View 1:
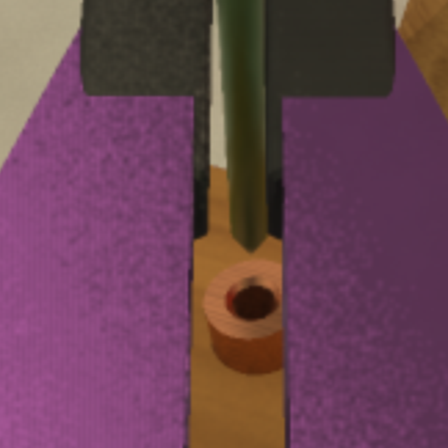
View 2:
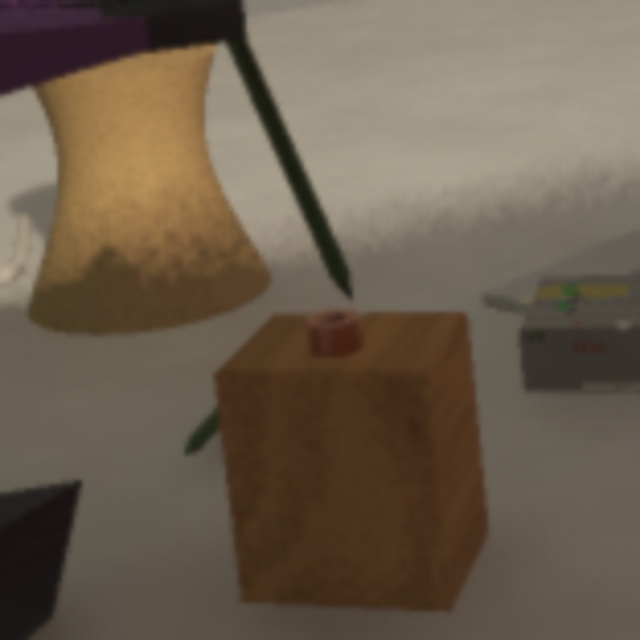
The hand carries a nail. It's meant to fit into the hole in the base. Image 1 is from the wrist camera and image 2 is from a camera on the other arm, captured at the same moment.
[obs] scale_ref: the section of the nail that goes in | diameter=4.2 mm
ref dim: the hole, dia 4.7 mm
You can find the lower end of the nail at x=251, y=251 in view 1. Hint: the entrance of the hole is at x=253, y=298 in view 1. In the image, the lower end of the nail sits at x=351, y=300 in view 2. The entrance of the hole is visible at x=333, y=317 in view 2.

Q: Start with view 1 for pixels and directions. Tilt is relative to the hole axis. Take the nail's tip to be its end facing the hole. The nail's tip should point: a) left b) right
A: b

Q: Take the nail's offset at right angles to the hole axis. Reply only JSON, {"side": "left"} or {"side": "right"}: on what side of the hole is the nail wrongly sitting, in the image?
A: {"side": "right"}

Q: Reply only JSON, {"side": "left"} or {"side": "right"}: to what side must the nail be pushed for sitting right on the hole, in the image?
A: {"side": "left"}

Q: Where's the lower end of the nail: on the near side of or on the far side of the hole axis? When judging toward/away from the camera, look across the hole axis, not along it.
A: Far side

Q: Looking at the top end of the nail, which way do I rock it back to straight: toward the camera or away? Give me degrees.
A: Away from the camera, 18°

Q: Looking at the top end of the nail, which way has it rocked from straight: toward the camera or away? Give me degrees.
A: Toward the camera, 18°
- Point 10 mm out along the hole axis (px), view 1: x=240, y=237
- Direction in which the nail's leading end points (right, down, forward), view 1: [0.01, 0.55, 0.84]
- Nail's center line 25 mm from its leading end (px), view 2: x=302, y=189
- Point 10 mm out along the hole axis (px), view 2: x=327, y=268
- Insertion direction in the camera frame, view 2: [0.10, 0.98, 0.15]
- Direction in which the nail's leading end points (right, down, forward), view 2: [0.37, 0.88, 0.28]
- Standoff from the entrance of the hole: 3 mm
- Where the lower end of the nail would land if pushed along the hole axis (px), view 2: x=353, y=315
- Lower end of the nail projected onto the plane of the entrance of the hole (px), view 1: x=254, y=269

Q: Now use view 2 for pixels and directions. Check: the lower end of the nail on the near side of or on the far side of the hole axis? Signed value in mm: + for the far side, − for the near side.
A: 0

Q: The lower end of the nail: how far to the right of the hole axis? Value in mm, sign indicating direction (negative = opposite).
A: +4

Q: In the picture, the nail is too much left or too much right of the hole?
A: Too much right
